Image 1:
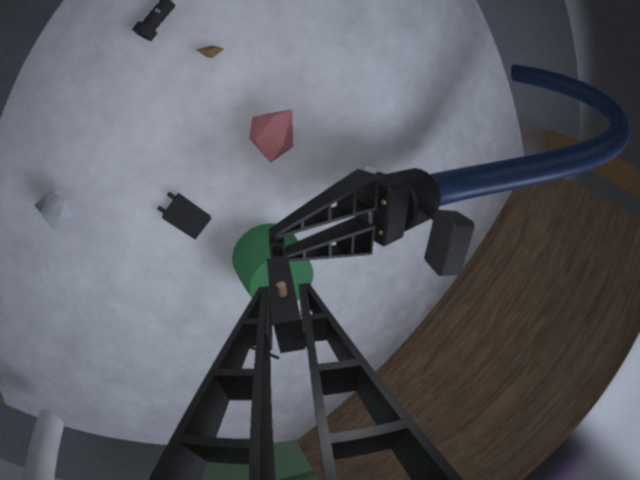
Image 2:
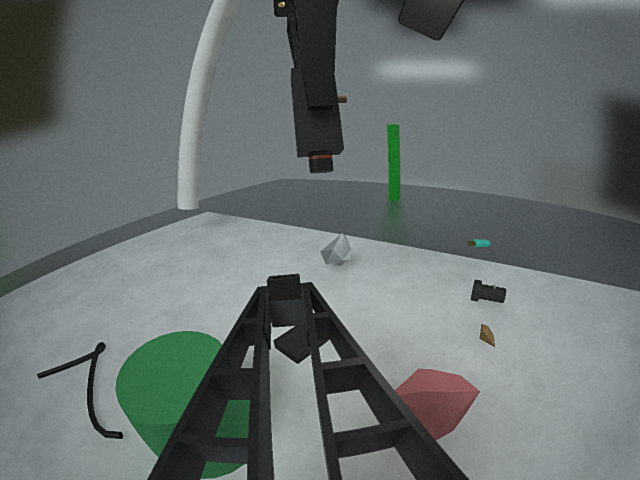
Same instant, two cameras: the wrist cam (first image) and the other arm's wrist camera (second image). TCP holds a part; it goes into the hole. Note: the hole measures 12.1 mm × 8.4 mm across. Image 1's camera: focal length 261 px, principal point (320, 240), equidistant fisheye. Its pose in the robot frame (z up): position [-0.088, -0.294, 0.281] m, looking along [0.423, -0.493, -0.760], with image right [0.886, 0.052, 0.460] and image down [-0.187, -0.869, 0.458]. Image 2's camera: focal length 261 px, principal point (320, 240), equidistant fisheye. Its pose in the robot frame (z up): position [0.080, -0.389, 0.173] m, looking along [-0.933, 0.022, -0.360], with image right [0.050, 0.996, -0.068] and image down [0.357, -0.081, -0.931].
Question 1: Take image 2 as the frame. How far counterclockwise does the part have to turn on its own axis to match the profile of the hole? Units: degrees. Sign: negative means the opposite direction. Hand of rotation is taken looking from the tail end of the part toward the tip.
-1
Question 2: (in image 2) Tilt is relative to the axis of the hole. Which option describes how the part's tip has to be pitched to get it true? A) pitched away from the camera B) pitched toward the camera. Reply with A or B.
B
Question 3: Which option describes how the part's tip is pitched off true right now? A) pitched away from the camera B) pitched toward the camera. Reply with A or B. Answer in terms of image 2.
A
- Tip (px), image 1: (278, 263)
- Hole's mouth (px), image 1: (277, 251)
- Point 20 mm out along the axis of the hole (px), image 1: (278, 265)
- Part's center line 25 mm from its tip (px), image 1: (282, 291)
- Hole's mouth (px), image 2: (283, 276)
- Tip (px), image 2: (321, 171)
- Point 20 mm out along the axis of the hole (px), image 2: (279, 236)
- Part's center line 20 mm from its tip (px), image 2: (317, 133)
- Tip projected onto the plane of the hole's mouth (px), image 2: (329, 273)
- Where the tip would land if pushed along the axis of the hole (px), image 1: (276, 226)
